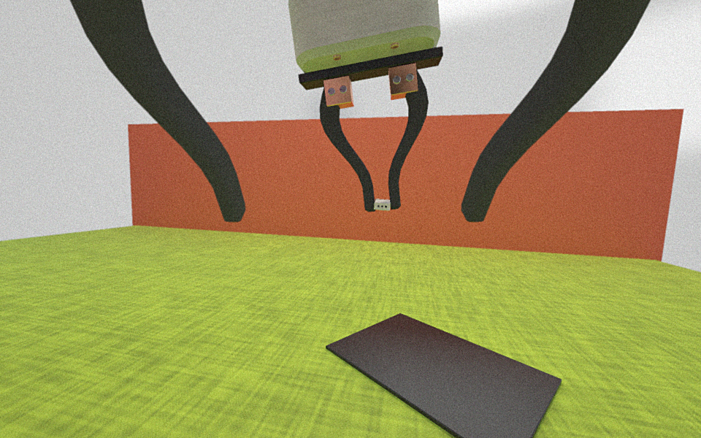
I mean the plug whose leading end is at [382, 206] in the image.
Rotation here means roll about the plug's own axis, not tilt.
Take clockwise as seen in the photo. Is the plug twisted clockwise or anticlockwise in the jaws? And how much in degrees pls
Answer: Clockwise, 11°
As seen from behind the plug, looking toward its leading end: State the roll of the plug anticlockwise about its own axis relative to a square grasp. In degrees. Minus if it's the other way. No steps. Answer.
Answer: +11
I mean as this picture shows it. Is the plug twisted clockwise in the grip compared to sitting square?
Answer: Yes
